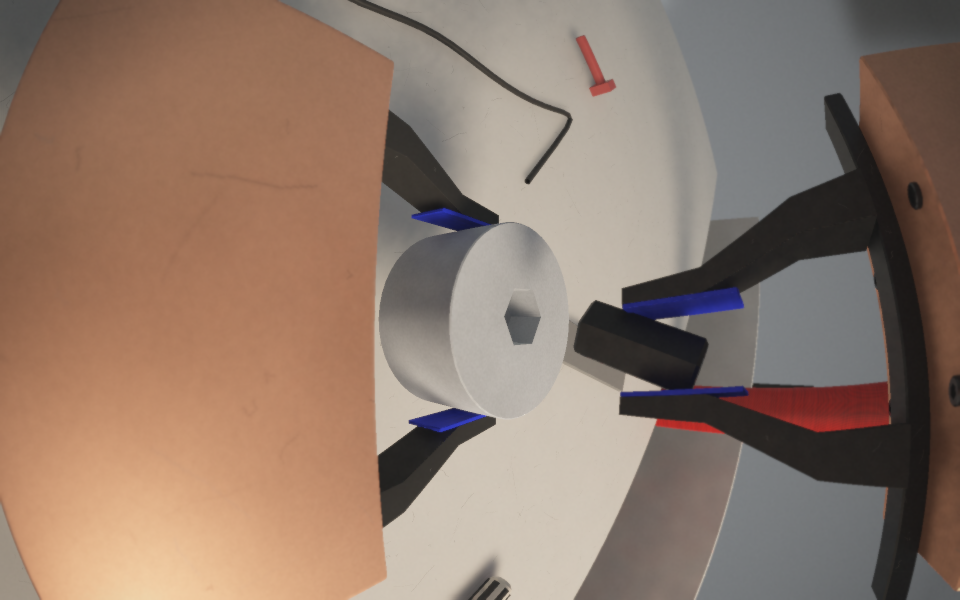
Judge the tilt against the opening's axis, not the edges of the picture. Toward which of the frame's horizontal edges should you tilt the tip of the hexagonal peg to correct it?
Toward the bottom edge

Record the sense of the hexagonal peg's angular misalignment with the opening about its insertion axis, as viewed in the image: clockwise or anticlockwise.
clockwise

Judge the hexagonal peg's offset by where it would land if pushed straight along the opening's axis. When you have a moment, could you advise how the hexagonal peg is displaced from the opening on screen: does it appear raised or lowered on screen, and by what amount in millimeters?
Lowered, 2.8 mm

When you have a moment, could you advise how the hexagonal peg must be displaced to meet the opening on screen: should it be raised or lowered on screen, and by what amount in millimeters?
Raised, 2.8 mm

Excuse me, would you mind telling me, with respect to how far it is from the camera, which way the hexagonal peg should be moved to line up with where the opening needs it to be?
Farther from the camera

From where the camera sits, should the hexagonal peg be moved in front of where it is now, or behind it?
behind

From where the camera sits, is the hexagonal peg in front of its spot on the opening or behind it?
in front

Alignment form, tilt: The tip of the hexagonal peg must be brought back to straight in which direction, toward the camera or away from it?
The tip must be brought back 5° away from the camera.

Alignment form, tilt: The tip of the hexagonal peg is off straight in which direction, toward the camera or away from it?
The tip is off straight by 5° toward the camera.

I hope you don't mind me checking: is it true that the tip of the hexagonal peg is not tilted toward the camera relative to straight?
No
